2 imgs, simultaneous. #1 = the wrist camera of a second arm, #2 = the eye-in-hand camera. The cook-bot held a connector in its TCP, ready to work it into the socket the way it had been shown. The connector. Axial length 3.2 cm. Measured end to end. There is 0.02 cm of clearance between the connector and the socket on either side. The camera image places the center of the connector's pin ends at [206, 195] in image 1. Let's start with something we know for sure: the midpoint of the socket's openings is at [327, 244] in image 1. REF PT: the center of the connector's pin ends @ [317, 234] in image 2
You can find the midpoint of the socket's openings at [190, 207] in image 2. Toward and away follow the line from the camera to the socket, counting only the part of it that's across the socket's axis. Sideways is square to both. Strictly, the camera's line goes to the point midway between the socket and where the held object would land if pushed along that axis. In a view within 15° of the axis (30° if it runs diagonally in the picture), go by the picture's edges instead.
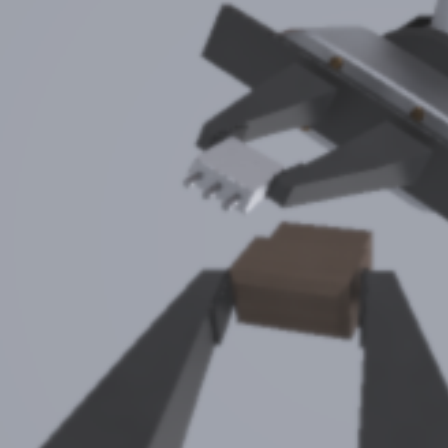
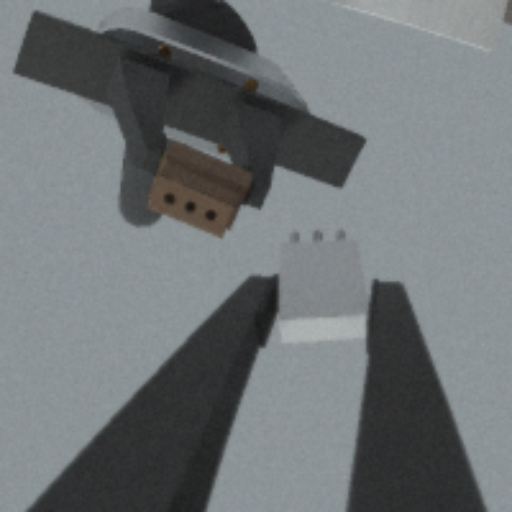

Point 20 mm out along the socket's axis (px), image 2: [173, 243]
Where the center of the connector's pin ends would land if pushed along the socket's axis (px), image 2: [317, 228]
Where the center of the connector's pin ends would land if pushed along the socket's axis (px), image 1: [199, 201]
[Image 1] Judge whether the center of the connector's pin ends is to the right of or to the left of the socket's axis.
Left
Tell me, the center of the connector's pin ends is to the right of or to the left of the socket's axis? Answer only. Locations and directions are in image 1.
Left
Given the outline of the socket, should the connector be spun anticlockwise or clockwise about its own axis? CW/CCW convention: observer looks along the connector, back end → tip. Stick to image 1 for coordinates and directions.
Clockwise
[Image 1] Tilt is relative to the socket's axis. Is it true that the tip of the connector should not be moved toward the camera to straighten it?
Yes
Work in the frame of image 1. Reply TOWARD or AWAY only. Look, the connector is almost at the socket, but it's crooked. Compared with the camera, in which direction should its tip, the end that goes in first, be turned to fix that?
AWAY
